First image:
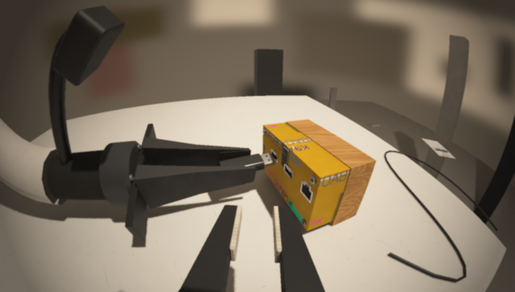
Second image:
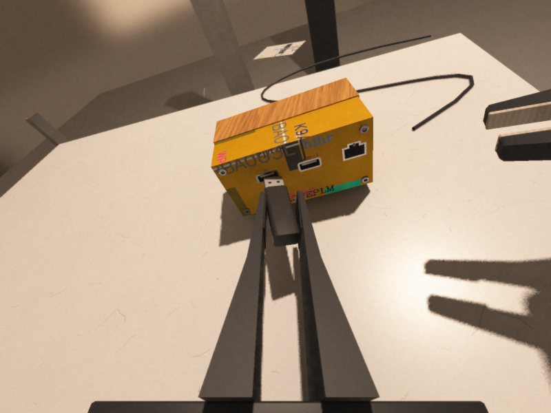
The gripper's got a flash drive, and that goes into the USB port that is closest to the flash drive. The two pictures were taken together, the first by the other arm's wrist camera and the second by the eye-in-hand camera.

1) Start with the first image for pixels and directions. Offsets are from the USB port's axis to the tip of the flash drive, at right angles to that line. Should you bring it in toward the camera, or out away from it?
Out away from it
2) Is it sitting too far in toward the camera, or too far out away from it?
Too far in toward the camera
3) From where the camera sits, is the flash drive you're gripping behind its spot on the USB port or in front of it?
In front
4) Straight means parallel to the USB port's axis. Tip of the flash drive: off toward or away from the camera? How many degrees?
Away, 3.7°
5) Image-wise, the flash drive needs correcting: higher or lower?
Higher
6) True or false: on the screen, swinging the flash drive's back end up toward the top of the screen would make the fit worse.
False
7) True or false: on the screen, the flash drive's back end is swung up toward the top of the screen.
False
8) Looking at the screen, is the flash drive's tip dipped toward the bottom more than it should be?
No
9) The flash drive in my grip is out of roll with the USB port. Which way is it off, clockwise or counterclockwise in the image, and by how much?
Clockwise, by 17.0°.
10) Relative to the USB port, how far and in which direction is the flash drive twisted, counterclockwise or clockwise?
It's twisted 17.0° clockwise.
